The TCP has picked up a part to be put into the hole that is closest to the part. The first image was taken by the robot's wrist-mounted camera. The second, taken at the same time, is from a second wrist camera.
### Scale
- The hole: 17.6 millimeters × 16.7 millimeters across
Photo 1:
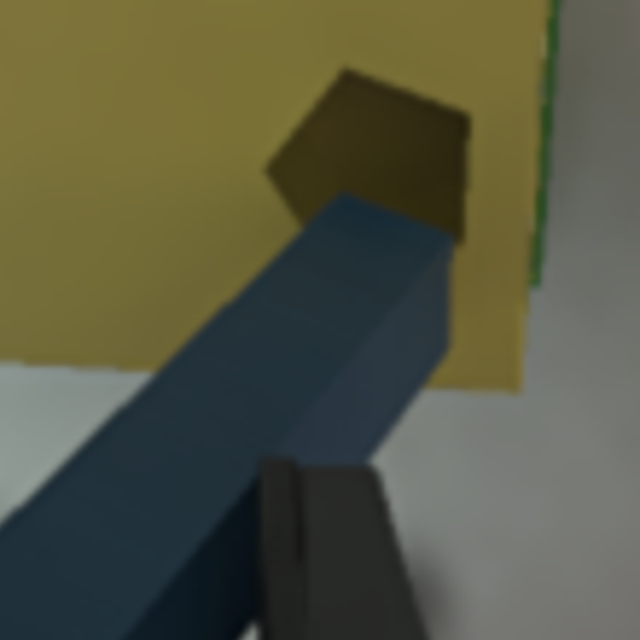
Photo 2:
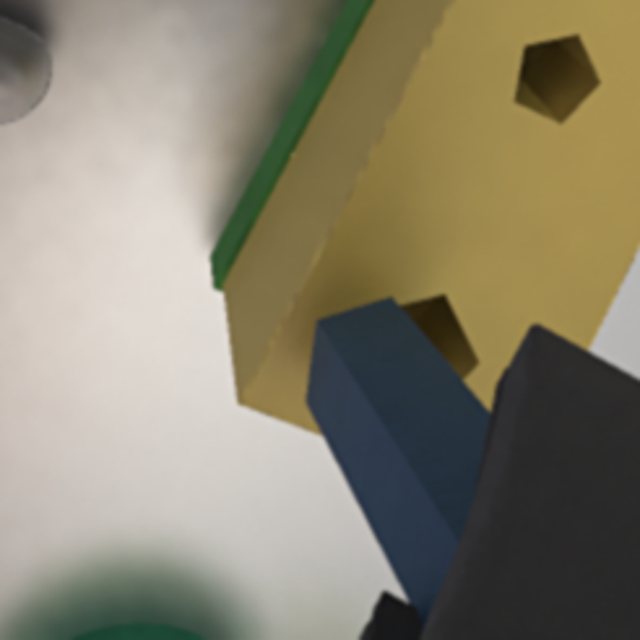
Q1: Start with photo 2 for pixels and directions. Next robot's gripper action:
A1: Swing the part's tail end 6° left and 6° farther from the camera, pivoting on its leading end. Move the part 5.6 mm right and 5.5 mm farther from the camera. Then guide it straight in.
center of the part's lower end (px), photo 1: [370, 287]
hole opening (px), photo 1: [375, 175]
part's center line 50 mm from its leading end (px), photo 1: [197, 486]
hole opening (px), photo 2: [411, 359]
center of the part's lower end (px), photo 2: [363, 360]
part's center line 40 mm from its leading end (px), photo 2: [446, 482]
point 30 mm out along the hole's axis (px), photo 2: [457, 481]
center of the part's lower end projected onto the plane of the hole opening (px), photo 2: [357, 340]
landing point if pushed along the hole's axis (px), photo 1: [375, 269]
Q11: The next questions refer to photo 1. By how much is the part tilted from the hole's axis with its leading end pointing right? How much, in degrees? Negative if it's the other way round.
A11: 9
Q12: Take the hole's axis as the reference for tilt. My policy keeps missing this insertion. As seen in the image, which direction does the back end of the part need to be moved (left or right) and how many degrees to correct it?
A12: Right, 9 degrees
